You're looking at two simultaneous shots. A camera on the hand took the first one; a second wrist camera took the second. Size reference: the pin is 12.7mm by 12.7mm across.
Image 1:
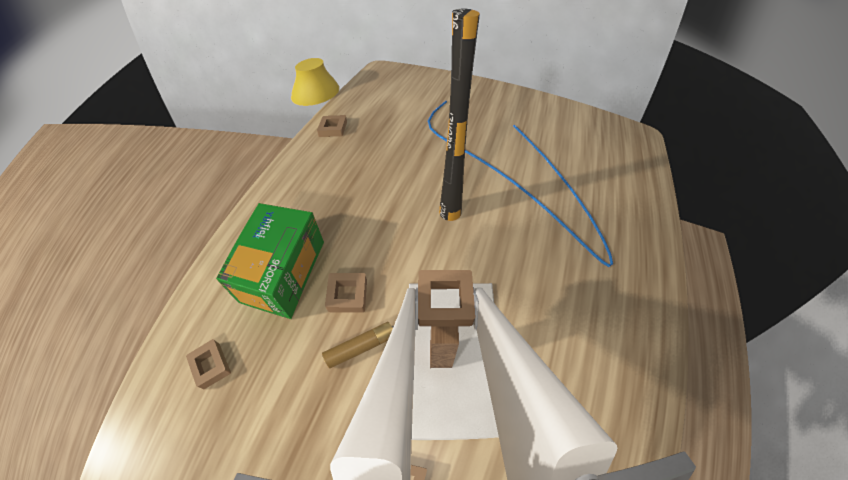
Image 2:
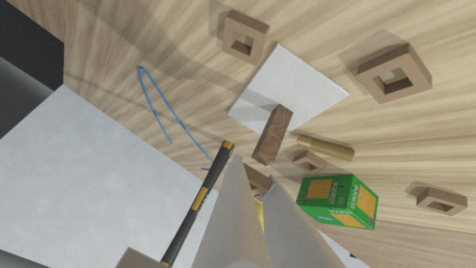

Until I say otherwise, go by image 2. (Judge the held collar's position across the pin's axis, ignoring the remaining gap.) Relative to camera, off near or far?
Far
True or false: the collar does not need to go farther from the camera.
True
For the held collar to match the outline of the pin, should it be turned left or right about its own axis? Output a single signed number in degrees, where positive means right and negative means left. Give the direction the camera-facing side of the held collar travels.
0
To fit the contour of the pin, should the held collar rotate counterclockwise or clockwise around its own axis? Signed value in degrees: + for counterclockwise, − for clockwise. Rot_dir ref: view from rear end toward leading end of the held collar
0
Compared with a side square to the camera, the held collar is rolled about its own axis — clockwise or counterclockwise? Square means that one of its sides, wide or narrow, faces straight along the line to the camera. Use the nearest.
clockwise
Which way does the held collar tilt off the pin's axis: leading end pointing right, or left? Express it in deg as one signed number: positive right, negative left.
0
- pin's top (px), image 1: (445, 330)
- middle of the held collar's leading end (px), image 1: (445, 302)
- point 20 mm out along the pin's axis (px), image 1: (447, 313)
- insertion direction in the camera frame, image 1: [0.00, 0.58, 0.82]
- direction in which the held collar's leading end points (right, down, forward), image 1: [0.00, 0.58, 0.82]
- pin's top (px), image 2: (262, 159)
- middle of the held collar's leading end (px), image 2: (251, 174)
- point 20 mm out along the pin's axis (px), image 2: (251, 185)
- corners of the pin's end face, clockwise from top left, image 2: (250, 157), (258, 152), (274, 162), (265, 166)
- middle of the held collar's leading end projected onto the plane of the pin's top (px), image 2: (256, 163)
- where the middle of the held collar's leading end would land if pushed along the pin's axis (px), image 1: (444, 310)
